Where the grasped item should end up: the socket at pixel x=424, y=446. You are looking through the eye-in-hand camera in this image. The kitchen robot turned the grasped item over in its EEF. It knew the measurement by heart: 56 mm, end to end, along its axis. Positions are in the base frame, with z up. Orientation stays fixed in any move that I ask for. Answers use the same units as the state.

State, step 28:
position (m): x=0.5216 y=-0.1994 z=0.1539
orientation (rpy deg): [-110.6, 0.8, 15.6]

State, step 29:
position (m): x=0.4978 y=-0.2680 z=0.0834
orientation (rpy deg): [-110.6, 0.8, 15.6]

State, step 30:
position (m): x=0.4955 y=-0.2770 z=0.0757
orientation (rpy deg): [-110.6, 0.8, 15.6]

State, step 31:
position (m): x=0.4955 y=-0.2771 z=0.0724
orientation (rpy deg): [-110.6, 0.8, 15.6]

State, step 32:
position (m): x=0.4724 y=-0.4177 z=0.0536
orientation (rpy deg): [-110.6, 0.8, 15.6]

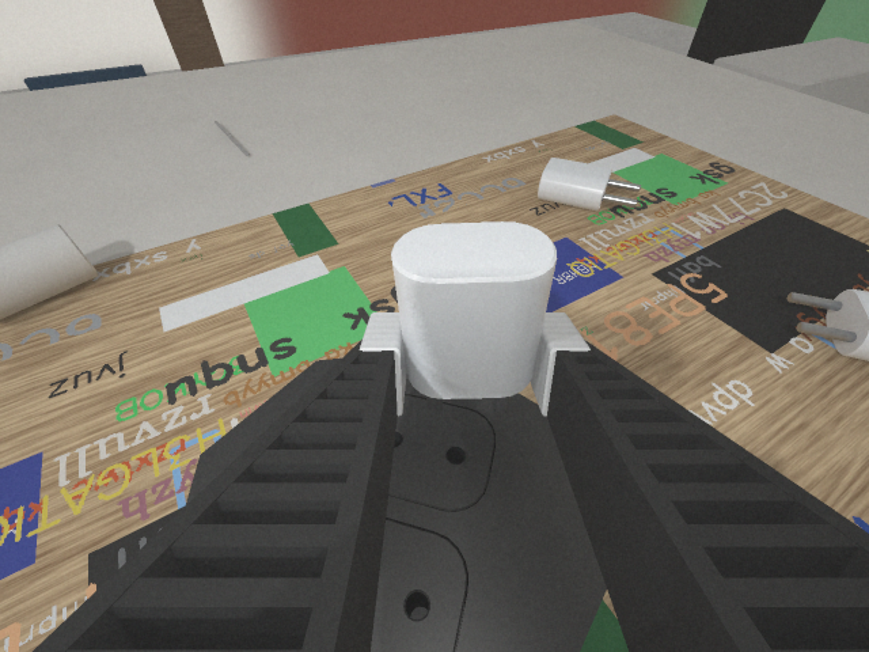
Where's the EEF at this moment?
x=0.4724 y=-0.4177 z=0.0536
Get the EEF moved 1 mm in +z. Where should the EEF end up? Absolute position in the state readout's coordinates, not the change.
x=0.4724 y=-0.4177 z=0.0546
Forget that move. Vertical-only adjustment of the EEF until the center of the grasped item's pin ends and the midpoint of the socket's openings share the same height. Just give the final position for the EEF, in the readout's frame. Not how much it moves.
x=0.4724 y=-0.4177 z=0.0464
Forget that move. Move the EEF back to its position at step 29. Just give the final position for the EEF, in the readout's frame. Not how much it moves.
x=0.4978 y=-0.2680 z=0.0834
